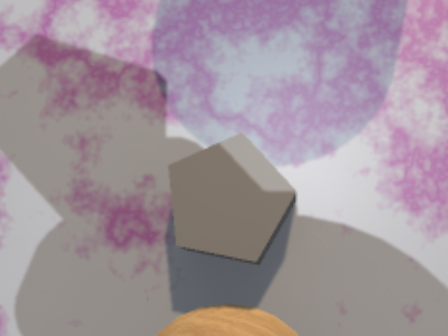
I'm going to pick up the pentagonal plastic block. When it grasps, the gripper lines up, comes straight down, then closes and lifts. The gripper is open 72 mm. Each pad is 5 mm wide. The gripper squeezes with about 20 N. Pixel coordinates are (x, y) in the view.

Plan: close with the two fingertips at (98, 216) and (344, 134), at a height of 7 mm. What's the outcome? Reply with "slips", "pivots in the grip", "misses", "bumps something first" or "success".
success
